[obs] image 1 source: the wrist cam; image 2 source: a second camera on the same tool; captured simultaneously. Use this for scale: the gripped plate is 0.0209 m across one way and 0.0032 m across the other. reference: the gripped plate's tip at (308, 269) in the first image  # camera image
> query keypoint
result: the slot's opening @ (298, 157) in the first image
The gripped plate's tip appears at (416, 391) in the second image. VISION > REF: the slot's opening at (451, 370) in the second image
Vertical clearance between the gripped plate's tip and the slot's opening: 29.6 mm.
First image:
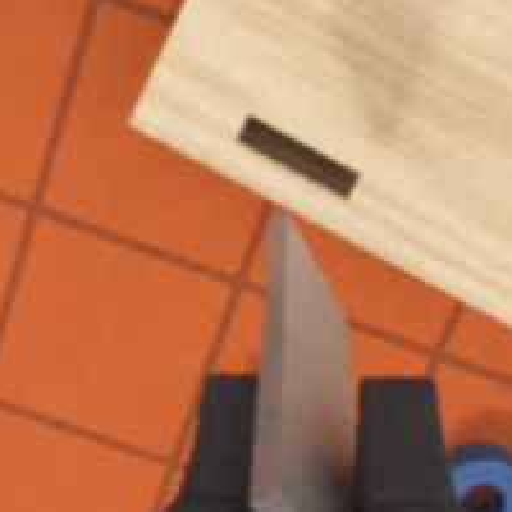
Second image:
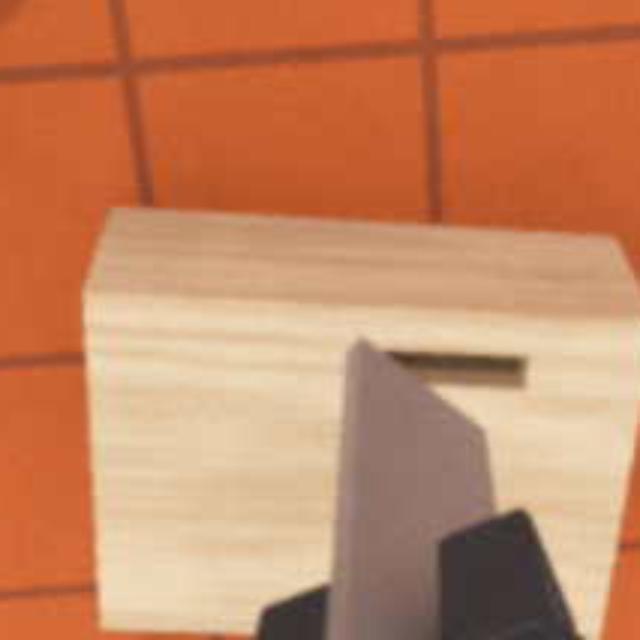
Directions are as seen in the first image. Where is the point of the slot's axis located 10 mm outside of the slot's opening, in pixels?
(297, 169)

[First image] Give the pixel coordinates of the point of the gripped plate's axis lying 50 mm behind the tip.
(311, 400)

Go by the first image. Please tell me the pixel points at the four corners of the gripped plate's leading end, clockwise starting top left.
(270, 219), (287, 210), (345, 317), (328, 325)

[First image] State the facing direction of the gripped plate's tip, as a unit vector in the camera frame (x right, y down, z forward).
[0.01, -0.46, 0.89]

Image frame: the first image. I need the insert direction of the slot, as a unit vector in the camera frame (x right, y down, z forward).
[0.04, -0.40, 0.92]

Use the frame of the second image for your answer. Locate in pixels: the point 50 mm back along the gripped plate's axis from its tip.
(424, 580)

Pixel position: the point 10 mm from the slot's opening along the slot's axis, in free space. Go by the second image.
(457, 399)

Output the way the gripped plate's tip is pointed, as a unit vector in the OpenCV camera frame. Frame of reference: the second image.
[-0.02, -0.54, 0.84]

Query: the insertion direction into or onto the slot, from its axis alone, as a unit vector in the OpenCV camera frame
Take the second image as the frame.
[-0.06, -0.57, 0.82]

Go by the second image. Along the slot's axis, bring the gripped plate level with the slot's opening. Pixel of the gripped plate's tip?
(404, 305)

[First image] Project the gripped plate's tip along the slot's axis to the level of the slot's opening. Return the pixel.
(311, 225)

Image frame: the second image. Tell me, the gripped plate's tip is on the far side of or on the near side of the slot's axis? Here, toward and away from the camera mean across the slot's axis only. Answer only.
Near side

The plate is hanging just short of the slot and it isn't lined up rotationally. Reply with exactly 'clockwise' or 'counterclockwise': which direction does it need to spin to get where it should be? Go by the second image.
counterclockwise

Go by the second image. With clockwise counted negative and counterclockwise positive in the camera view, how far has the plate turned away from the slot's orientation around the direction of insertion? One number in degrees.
-34°

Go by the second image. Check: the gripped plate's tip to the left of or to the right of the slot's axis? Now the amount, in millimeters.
Left, 5.3 mm

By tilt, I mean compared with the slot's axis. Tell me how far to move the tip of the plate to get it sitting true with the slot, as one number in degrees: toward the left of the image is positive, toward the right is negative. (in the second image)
2°

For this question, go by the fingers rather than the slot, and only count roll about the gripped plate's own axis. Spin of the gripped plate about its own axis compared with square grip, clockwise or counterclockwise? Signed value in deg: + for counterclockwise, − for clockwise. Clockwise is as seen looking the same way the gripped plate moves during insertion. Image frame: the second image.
28

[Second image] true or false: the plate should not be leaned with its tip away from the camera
true

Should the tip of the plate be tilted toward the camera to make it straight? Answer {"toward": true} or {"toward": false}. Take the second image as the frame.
{"toward": true}

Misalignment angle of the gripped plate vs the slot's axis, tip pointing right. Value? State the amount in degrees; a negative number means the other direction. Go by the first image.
-1
